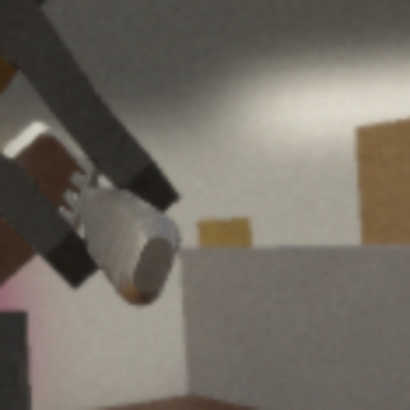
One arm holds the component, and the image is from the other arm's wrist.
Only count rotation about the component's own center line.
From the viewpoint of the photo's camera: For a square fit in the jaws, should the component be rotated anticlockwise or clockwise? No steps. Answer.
Clockwise
